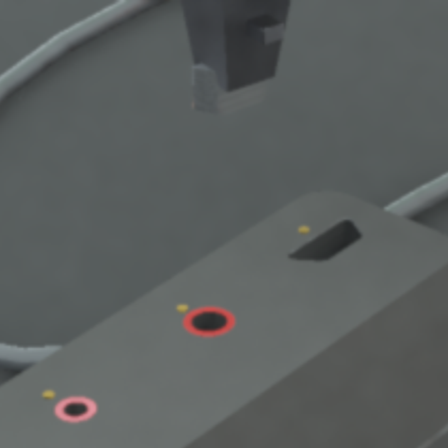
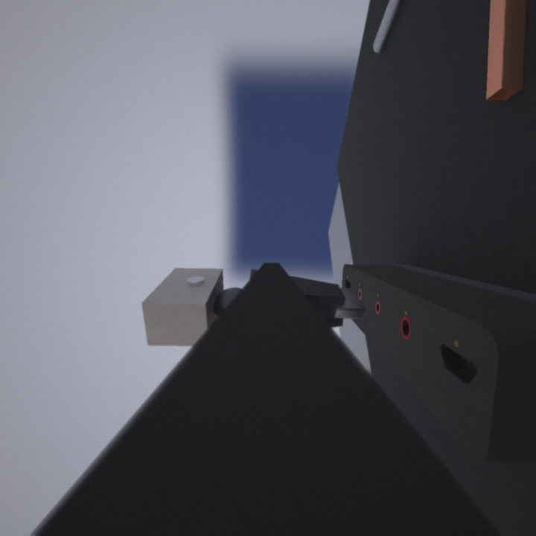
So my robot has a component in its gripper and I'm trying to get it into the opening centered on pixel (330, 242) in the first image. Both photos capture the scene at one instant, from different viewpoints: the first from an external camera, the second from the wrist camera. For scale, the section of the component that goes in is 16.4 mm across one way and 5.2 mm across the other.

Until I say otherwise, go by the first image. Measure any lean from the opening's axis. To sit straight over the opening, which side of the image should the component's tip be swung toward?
Right
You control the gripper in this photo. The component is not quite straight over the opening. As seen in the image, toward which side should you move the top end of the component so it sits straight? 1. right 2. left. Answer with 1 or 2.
2
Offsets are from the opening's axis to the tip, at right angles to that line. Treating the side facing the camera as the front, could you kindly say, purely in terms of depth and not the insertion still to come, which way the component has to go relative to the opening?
Toward the front
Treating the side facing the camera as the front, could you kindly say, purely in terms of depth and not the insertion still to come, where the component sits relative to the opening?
Behind it
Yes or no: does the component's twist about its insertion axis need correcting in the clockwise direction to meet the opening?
No
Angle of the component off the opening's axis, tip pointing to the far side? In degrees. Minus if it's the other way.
-1
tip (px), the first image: (235, 102)
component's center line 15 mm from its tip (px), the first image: (235, 28)
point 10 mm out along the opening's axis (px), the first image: (329, 197)
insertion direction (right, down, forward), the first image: [0.01, 0.75, 0.66]
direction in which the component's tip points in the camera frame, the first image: [-0.02, 0.76, 0.65]
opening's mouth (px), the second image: (455, 364)
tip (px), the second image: (357, 304)
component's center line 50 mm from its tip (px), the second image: (208, 302)
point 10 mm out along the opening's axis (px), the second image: (422, 363)
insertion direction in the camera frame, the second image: [1.00, 0.03, -0.03]
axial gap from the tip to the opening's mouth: 29 mm
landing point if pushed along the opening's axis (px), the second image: (444, 307)
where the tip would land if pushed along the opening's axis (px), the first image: (240, 233)
